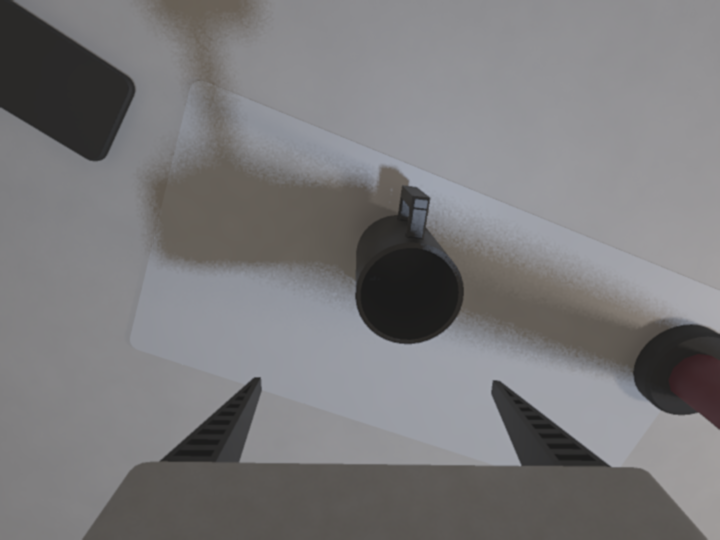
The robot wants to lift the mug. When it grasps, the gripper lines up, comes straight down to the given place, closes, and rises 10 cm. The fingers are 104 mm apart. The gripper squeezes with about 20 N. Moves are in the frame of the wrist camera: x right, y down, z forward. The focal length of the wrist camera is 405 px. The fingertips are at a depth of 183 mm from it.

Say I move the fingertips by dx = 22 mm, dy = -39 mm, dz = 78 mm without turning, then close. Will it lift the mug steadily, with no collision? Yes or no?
No
